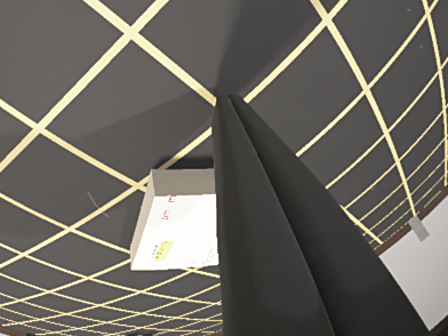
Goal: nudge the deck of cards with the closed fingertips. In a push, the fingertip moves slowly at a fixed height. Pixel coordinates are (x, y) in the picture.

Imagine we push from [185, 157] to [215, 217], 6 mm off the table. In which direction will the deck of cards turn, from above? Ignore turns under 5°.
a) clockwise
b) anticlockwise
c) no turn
a

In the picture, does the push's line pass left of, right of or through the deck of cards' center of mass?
Right of it

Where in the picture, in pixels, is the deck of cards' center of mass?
[191, 226]

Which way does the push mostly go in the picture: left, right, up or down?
down
